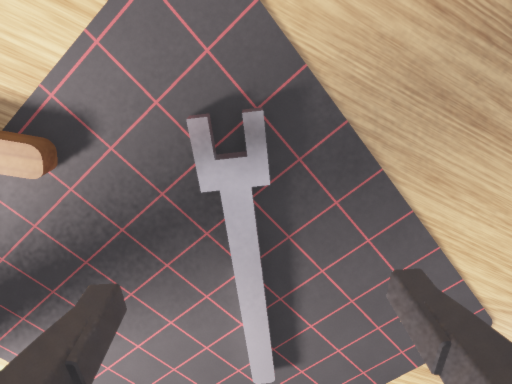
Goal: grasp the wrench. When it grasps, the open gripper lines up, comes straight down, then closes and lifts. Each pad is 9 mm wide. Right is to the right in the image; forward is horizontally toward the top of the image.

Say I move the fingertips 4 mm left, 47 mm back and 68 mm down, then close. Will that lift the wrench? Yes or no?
Yes

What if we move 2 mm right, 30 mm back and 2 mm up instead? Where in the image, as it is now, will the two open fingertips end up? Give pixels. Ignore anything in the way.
[142, 364] and [379, 351]
